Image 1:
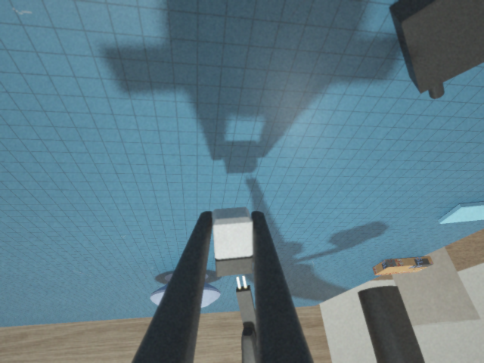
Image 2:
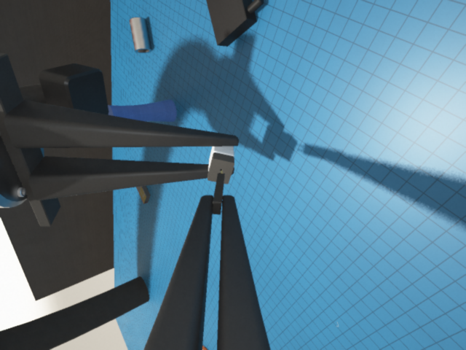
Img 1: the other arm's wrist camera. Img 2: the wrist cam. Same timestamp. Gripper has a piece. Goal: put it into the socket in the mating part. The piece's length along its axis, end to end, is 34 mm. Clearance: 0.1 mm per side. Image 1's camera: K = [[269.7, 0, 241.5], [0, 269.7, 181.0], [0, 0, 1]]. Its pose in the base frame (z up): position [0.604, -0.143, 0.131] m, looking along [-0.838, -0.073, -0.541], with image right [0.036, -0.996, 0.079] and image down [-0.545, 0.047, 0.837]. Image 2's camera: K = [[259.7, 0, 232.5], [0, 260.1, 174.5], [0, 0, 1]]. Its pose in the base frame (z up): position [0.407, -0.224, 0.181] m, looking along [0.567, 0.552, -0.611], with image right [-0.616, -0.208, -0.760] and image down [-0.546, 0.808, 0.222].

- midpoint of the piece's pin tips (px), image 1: (240, 276)
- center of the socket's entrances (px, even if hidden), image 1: (233, 265)
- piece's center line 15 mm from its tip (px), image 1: (246, 305)
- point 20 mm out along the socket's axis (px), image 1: (234, 303)
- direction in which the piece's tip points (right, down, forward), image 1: [-0.18, -0.95, -0.27]
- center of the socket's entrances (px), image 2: (220, 171)
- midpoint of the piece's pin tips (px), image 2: (221, 173)
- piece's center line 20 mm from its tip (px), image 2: (218, 192)
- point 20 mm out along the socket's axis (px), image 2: (220, 195)
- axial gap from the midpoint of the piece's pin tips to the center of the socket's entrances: 6 mm
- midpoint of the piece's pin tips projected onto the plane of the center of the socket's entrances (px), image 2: (221, 167)
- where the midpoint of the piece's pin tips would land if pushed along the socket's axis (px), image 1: (240, 264)

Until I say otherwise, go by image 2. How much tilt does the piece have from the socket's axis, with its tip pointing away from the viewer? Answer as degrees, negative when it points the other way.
+9

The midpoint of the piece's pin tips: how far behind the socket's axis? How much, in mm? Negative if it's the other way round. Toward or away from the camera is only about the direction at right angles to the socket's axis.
-3

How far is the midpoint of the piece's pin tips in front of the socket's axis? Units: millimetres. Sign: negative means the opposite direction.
+3

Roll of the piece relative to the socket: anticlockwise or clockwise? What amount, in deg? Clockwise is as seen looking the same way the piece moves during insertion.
Unclear from this view: somewhere between 0° and 39° anticlockwise. A closer look or another angle would help.

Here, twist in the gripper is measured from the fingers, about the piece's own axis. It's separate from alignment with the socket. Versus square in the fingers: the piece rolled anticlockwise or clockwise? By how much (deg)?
Hard to tell from this view: somewhere between 26° clockwise and 13° anticlockwise. A closer look or another angle would help.

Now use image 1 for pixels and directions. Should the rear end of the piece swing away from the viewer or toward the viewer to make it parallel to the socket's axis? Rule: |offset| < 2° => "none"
away
